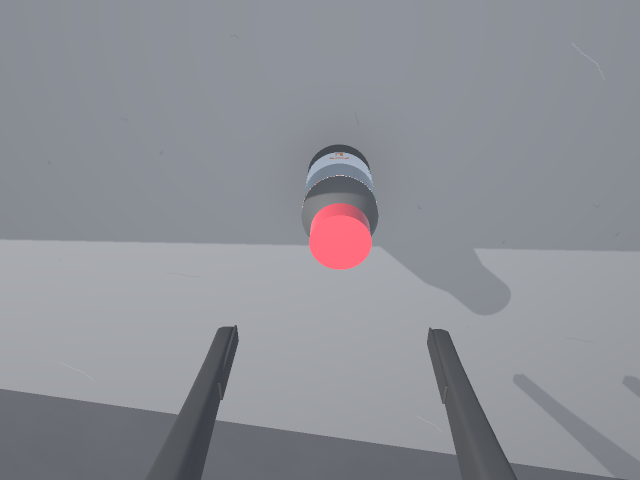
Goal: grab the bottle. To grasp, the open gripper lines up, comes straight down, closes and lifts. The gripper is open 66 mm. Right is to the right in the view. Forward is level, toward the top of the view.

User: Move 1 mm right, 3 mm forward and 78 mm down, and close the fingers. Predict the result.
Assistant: It's held firmly, and lifts cleanly.

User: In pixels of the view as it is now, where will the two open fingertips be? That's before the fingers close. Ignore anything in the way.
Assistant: (268, 224) and (402, 225)

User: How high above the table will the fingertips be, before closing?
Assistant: 63 mm

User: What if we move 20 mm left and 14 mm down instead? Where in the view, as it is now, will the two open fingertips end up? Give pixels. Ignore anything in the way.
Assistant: (191, 307) and (366, 309)

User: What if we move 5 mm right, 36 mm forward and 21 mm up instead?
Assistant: (229, 283) and (474, 285)
